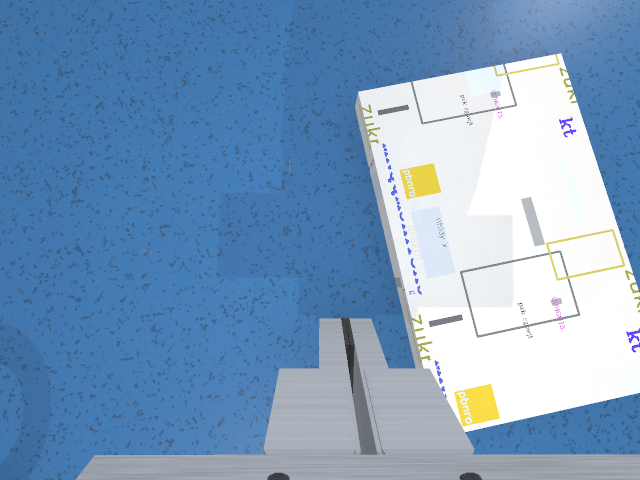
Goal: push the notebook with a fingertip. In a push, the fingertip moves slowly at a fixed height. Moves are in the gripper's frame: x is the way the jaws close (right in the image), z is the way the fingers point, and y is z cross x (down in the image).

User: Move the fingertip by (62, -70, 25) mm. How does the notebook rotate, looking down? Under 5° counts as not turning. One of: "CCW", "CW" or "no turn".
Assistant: CW

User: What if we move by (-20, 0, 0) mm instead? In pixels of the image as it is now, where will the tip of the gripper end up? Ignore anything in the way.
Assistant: (292, 341)

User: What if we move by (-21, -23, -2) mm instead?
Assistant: (286, 287)

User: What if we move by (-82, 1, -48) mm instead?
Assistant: (3, 460)

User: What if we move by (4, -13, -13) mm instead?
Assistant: (360, 328)
